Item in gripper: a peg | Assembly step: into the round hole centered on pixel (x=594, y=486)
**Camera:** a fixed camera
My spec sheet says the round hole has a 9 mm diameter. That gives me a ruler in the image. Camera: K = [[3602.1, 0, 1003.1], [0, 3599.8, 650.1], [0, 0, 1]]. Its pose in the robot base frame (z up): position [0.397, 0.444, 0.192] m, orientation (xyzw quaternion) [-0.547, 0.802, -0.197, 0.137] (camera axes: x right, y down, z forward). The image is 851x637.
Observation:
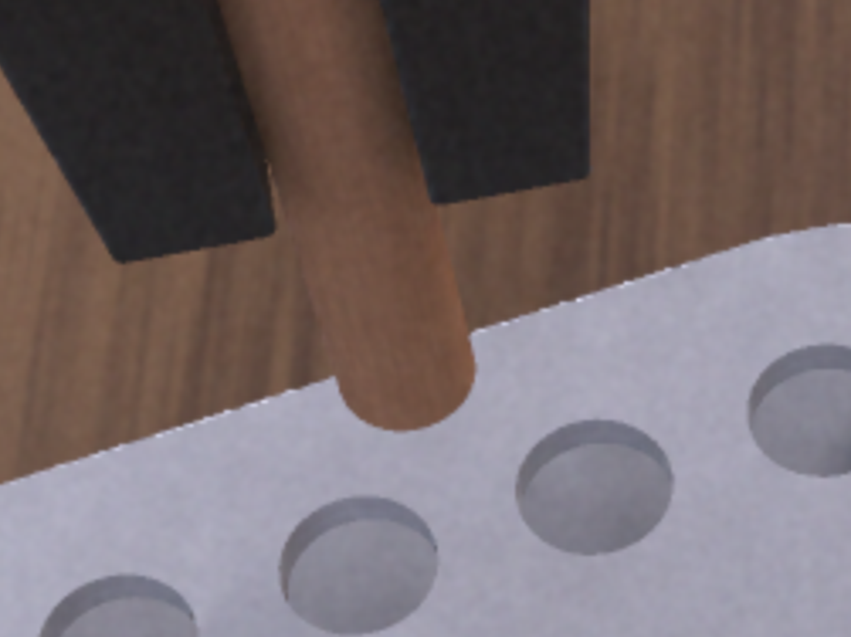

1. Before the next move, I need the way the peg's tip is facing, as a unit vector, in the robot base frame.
[-0.02, 0.00, -1.00]

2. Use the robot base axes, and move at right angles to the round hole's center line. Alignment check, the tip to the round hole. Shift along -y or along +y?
-y

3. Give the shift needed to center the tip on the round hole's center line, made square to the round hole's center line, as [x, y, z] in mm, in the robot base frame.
[-5.7, -8.1, 0.0]

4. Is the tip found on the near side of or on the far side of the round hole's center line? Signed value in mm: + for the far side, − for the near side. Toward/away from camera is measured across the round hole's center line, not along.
5

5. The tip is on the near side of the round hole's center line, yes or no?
No

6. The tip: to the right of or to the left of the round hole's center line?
Left

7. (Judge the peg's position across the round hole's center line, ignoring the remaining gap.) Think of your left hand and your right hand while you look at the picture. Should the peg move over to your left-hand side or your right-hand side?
It should move over to the right-hand side.

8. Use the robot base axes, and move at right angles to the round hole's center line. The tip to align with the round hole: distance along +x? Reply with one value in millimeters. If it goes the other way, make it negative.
-6

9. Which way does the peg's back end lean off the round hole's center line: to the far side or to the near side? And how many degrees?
Far side, 1 degree
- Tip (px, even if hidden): (409, 382)
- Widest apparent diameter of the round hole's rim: 158 px
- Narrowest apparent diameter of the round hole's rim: 134 px
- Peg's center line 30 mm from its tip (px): (313, 41)
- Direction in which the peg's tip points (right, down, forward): [0.01, 0.48, 0.88]
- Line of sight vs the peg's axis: 34 degrees
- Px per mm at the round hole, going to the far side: 15.1
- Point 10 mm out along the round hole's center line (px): (575, 393)
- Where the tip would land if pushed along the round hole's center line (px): (428, 450)
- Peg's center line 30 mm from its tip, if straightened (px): (315, 50)
